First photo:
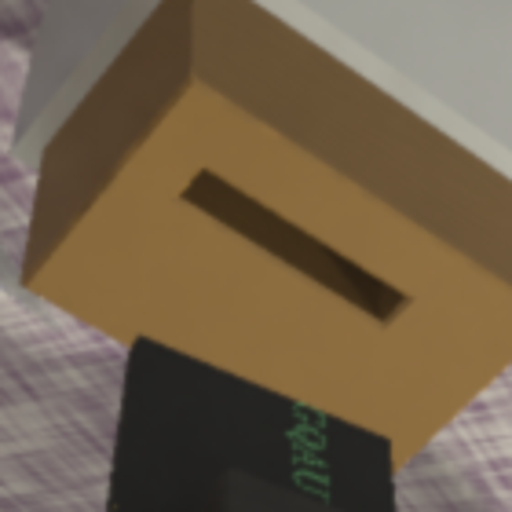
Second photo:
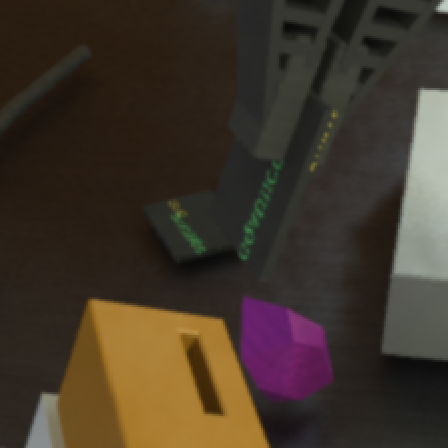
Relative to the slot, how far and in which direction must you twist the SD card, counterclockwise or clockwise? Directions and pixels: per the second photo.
Twist it 10° clockwise.
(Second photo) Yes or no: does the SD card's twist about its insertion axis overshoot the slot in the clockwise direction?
No
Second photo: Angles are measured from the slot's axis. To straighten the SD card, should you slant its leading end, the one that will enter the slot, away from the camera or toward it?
away
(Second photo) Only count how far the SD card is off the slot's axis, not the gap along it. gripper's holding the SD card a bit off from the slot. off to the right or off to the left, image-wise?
to the left
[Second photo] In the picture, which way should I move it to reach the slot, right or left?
right
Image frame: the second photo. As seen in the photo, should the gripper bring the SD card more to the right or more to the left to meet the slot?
It should bring it more to the right.
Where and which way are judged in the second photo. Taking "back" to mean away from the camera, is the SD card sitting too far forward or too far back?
too far back
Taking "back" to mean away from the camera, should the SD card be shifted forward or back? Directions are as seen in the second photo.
forward
